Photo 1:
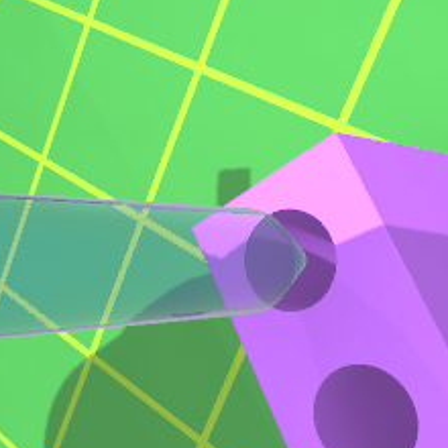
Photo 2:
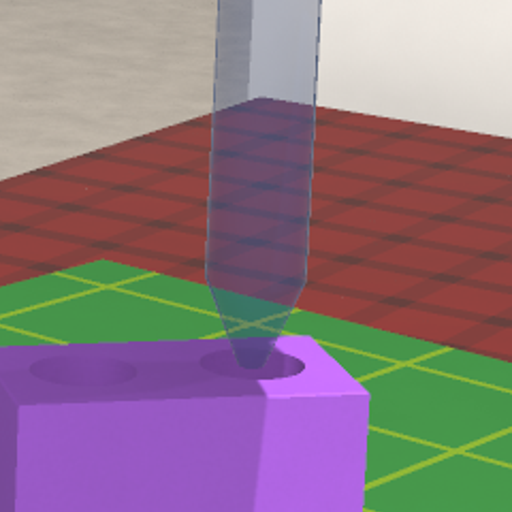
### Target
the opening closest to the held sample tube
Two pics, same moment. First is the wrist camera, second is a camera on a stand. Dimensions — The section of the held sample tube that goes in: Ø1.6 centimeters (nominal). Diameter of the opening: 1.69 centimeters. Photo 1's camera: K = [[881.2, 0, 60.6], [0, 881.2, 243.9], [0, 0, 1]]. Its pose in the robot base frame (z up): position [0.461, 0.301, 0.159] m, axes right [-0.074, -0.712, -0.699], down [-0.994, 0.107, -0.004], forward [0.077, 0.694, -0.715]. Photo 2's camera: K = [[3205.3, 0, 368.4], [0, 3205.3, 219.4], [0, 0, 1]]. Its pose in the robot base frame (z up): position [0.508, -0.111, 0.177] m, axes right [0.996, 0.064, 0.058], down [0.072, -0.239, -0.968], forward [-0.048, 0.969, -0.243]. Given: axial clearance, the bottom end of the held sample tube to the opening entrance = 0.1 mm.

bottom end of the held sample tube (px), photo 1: (295, 260)
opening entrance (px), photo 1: (288, 260)
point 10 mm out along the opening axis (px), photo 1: (255, 260)
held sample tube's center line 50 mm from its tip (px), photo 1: (87, 263)
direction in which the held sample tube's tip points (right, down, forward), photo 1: [0.70, 0.00, 0.72]
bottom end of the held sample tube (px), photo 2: (251, 365)
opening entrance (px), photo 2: (252, 364)
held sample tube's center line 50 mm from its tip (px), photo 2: (266, 55)
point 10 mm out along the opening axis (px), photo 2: (255, 303)
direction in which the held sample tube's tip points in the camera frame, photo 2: [-0.06, 0.97, 0.24]
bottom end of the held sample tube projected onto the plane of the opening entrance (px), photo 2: (251, 366)
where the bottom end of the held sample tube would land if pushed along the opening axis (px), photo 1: (295, 260)

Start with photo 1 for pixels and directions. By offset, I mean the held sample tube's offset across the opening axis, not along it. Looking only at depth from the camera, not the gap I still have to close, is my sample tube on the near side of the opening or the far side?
It's on the near side.

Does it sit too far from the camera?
No.

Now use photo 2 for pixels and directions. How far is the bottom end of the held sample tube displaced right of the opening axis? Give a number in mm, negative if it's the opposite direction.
0
